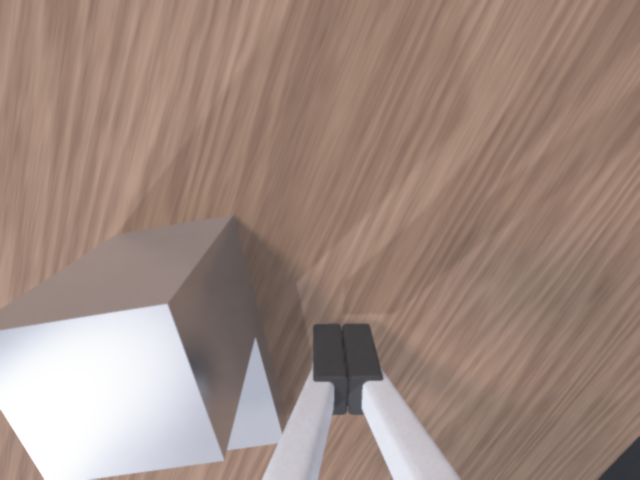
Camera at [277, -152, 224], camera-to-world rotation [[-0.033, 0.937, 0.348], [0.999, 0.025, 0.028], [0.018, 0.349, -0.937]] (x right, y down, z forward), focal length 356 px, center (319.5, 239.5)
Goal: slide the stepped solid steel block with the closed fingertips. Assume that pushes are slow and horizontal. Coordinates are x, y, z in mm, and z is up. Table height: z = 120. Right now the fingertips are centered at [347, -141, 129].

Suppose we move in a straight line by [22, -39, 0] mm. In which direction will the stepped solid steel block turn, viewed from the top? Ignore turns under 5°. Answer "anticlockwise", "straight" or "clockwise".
clockwise

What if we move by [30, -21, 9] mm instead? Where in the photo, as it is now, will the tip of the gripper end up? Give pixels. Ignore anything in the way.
[272, 433]

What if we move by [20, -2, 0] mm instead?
[331, 390]
